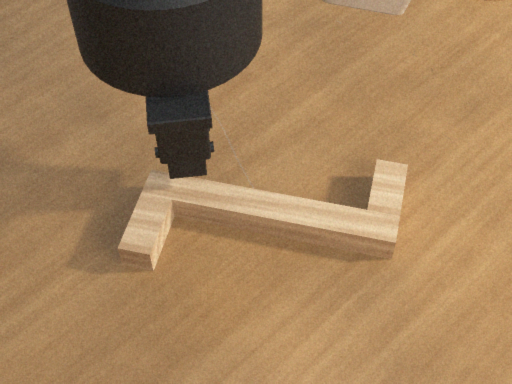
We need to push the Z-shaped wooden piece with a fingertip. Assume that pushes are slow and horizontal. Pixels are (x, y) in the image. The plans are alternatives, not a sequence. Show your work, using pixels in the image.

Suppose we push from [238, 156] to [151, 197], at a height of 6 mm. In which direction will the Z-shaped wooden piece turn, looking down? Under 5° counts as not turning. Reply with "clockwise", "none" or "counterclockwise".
Center of mass: [268, 213]
Looking along the push, its line passes 37 mm right of the center of mass.
Pushing on the right turns it counterclockwise.
Answer: counterclockwise

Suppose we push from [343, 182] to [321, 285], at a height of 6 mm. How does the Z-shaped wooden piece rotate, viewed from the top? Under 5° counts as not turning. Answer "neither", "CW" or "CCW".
Center of mass: [268, 213]
Looking along the push, its line passes 30 mm left of the center of mass.
Pushing on the left turns it clockwise.
Answer: CW

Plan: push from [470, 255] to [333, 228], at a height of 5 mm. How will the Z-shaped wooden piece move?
Center of mass: [268, 213]
The line of the push goes through the center of mass.
That leaves almost no lever to turn it.
Answer: It slides along with almost no turn.

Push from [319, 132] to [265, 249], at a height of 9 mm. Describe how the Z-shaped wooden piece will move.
Center of mass: [268, 213]
Looking along the push, its line passes 6 mm left of the center of mass.
Pushing on the left turns it clockwise.
Answer: It slides, and turns clockwise by about 25° (seen from above).

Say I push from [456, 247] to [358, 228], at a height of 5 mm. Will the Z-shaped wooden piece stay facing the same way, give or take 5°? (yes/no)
Center of mass: [268, 213]
Looking along the push, its line passes 2 mm right of the center of mass.
That leaves almost no lever to turn it.
Answer: yes

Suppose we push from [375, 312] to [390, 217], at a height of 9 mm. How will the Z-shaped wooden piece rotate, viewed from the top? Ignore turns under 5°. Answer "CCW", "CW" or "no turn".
Center of mass: [268, 213]
Looking along the push, its line passes 54 mm right of the center of mass.
Pushing on the right turns it counterclockwise.
Answer: CCW
